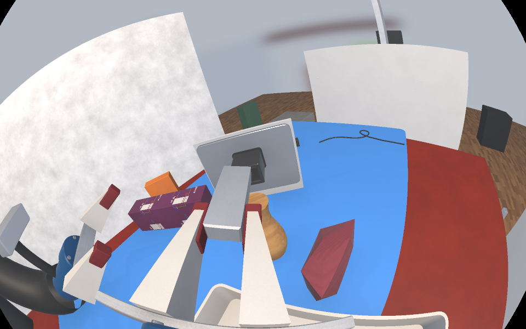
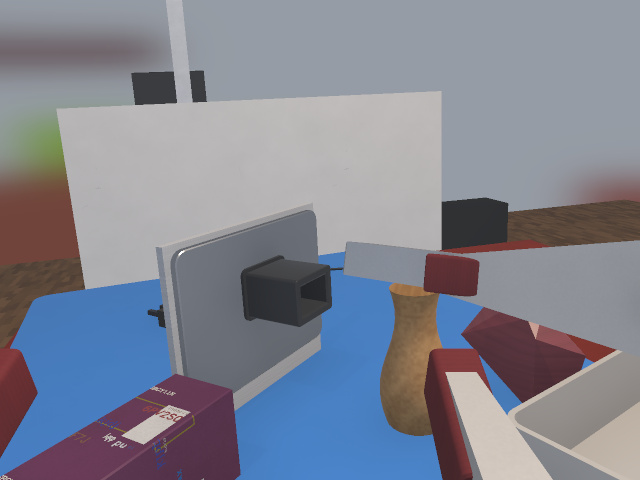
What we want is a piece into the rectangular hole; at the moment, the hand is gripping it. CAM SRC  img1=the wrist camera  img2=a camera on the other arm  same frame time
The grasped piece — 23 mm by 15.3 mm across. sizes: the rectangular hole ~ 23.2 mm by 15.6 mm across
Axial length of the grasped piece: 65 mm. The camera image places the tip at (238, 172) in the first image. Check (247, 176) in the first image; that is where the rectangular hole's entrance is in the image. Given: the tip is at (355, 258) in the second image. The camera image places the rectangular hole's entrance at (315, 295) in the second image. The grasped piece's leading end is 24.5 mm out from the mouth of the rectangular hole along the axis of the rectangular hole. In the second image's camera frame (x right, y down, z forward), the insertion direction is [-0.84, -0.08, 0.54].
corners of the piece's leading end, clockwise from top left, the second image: (346, 243), (368, 245), (365, 271), (343, 271)
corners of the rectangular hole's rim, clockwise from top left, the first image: (234, 172), (256, 168), (260, 180), (239, 184)
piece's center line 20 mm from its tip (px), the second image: (393, 263)
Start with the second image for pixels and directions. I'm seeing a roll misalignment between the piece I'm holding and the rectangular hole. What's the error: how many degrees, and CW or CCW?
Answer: 15.3° CW
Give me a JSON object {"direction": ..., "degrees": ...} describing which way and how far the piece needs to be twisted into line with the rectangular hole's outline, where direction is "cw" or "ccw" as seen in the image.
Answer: {"direction": "ccw", "degrees": 15.3}
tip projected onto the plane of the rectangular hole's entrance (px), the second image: (313, 253)
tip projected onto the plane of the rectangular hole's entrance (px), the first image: (240, 158)
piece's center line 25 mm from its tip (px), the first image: (233, 191)
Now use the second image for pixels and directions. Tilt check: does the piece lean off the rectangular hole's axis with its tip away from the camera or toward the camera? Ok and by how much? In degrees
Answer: away, 2.2 degrees
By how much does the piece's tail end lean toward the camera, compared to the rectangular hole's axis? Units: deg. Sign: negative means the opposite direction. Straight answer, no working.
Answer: 2.2
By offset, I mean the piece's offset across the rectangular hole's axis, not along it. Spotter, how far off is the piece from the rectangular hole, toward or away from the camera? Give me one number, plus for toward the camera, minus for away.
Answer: +7.5 mm
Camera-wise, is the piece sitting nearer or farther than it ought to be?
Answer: nearer
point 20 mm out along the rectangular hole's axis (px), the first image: (245, 188)
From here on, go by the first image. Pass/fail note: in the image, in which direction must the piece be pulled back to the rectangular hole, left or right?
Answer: Right
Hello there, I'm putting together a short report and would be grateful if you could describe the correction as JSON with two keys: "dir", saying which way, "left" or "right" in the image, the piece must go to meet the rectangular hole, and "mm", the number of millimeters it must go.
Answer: {"dir": "right", "mm": 9.2}
